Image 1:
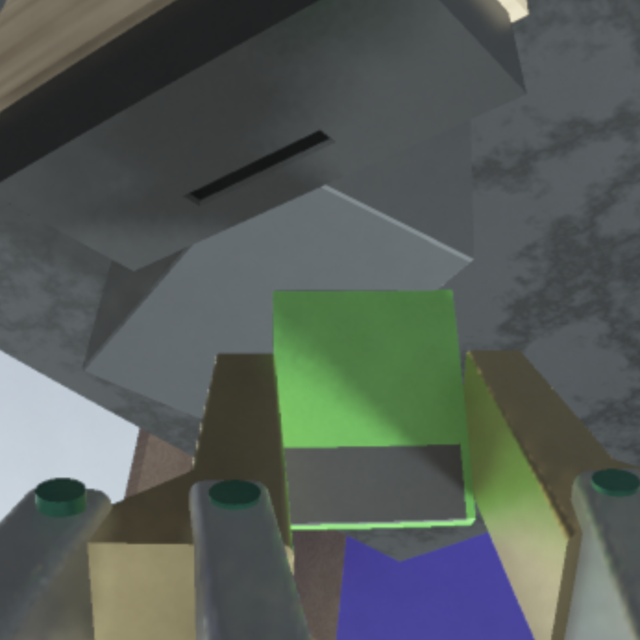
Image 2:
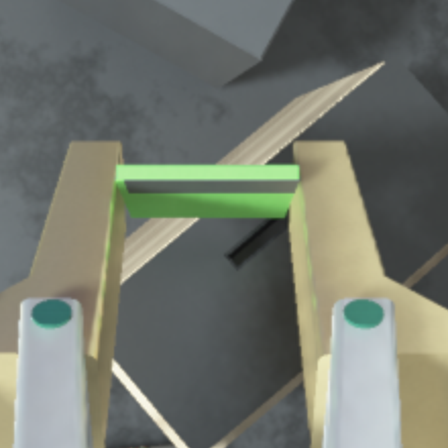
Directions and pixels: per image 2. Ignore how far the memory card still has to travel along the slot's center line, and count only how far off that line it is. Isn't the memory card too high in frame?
No

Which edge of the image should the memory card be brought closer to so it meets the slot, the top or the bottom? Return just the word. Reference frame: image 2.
top

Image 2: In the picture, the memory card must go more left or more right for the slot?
More right

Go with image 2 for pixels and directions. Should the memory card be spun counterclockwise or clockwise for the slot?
Counterclockwise

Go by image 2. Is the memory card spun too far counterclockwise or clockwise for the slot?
Clockwise
